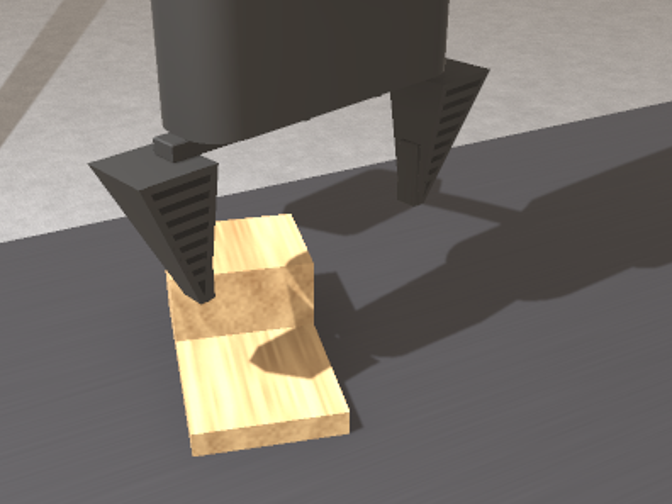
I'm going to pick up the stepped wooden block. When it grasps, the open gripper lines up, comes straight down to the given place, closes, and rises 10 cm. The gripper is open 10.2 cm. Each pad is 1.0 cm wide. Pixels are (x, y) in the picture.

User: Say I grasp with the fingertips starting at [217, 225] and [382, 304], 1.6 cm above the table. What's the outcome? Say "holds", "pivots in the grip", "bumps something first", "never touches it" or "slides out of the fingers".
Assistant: slides out of the fingers
